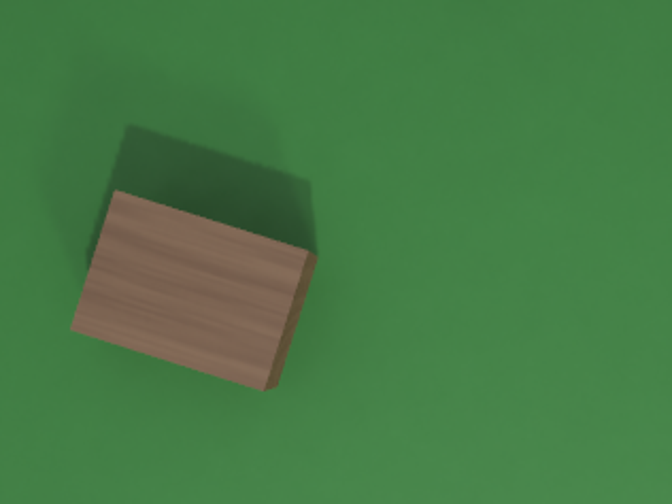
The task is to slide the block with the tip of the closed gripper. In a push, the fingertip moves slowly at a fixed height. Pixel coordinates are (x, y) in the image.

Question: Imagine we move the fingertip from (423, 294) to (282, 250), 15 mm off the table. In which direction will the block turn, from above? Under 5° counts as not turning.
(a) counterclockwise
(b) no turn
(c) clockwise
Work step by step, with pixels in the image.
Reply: In the image, it goes mostly left.
The center of mass is at (198, 292).
The push's line passes above the center of mass.
Pushing left, above the center of mass, turns it counterclockwise.
Answer: a
